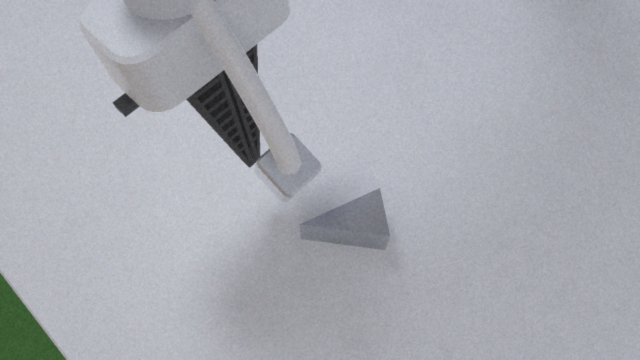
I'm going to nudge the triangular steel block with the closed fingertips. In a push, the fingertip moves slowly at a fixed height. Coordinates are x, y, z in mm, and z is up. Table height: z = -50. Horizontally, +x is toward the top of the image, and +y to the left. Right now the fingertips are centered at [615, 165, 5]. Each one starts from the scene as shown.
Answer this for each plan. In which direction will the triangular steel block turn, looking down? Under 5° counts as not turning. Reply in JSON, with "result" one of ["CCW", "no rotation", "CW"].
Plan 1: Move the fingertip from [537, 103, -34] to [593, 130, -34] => {"result": "CW"}
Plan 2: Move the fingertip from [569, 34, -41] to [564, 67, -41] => {"result": "CW"}
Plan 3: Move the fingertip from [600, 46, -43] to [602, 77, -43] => {"result": "CCW"}
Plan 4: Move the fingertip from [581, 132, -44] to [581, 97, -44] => {"result": "CCW"}
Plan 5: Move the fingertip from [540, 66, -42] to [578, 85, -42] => {"result": "CCW"}
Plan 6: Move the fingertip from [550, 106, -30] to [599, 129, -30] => {"result": "CW"}
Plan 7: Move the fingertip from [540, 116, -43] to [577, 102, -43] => {"result": "CW"}
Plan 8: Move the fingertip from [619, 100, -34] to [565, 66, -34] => {"result": "CW"}
